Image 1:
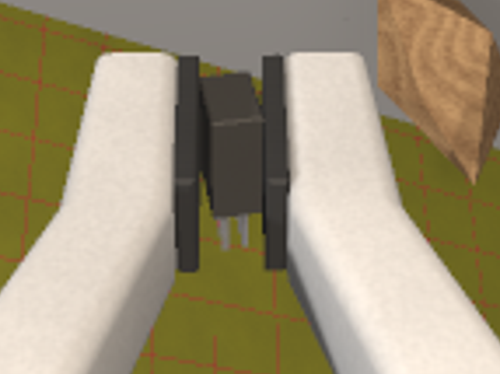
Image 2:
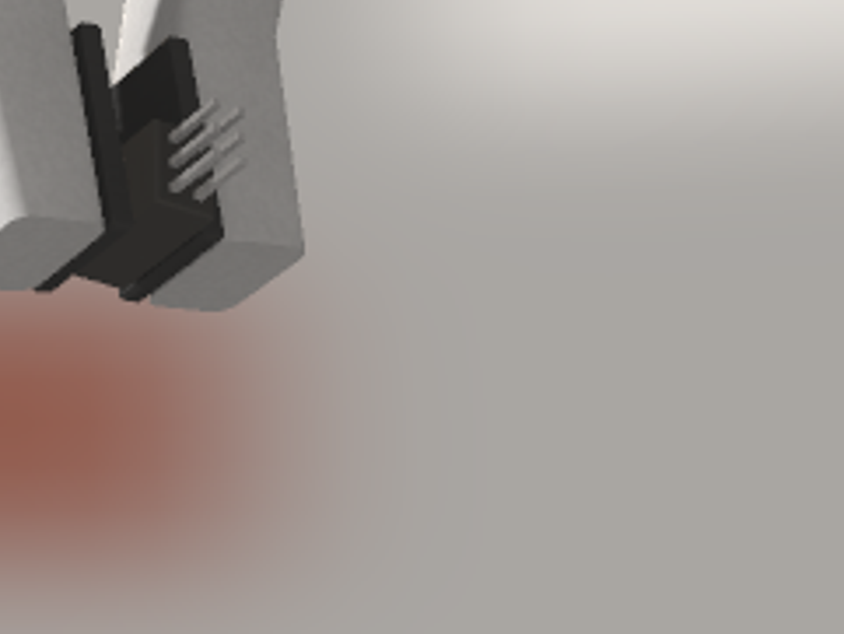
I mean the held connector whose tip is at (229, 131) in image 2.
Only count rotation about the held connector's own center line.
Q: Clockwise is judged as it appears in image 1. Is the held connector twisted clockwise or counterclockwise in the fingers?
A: Counterclockwise
